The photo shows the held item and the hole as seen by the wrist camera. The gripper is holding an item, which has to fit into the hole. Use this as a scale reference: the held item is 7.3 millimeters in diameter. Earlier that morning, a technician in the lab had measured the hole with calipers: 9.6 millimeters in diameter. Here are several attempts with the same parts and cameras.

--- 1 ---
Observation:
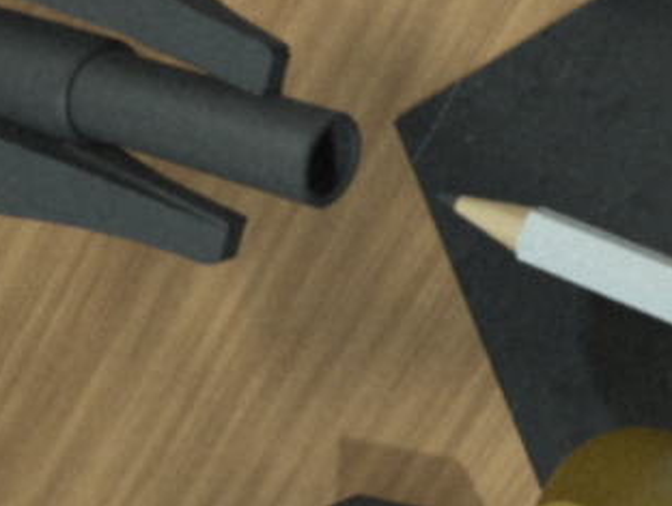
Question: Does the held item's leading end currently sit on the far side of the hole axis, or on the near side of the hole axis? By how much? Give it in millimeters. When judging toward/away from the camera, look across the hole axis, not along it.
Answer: Far side, 5 mm

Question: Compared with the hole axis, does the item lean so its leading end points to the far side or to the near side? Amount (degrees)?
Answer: Near side, 1.4 degrees
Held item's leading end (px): (437, 194)
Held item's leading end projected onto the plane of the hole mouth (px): (350, 168)
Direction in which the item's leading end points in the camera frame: [-0.88, -0.31, 0.36]
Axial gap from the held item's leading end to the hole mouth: 14 mm

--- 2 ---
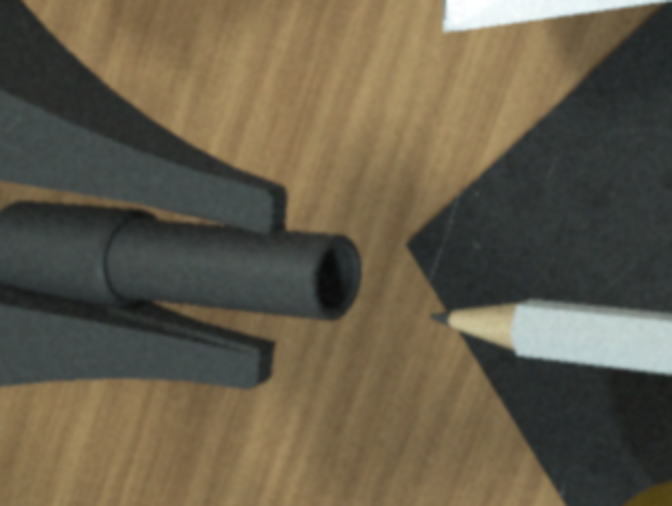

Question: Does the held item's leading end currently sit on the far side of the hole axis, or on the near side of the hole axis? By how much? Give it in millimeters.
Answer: Near side, 13 mm

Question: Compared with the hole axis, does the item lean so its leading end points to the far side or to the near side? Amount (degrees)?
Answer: Far side, 1.8 degrees
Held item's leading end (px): (431, 316)
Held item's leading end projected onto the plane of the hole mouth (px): (280, 300)
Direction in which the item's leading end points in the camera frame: [-0.91, -0.01, 0.42]
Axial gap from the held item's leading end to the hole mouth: 25 mm

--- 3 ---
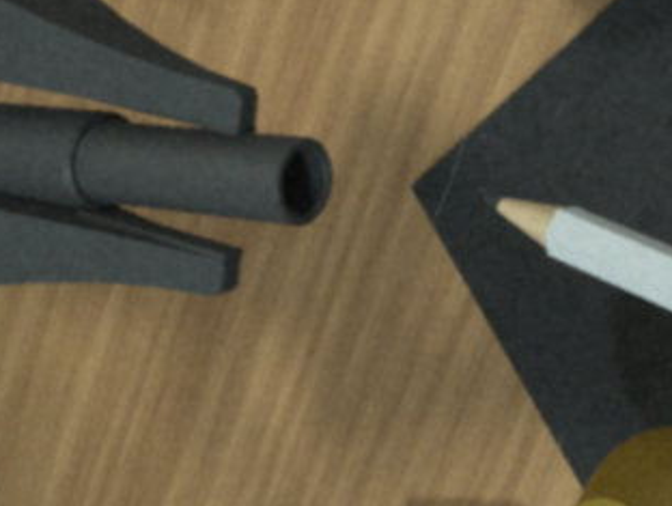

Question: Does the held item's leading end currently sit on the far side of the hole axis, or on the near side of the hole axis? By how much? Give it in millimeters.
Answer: Far side, 4 mm

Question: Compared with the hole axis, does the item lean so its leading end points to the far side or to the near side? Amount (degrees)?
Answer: Far side, 8.5 degrees
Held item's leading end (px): (484, 197)
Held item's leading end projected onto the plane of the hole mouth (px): (323, 180)
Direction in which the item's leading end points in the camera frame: [-0.78, -0.26, 0.56]
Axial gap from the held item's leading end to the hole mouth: 28 mm

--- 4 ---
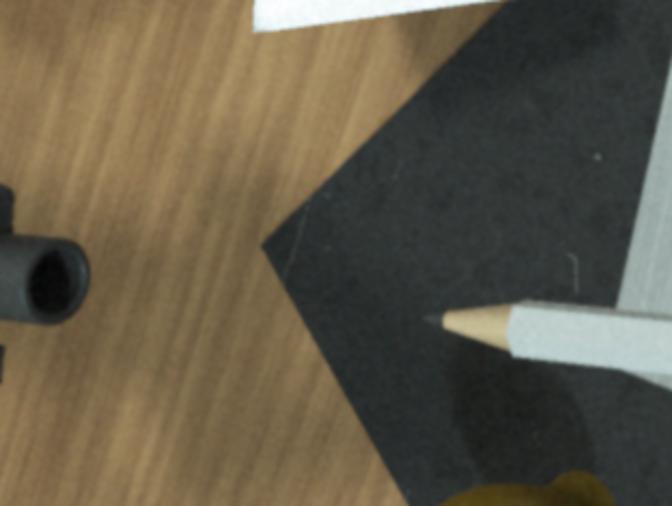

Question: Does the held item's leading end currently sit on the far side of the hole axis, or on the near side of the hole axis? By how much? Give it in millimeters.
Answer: Far side, 2 mm

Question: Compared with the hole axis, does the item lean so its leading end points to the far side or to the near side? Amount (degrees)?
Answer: Far side, 0.1 degrees
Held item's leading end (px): (424, 317)
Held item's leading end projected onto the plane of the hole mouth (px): (72, 278)
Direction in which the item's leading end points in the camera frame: [-0.92, -0.01, 0.39]
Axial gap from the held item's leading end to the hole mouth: 62 mm
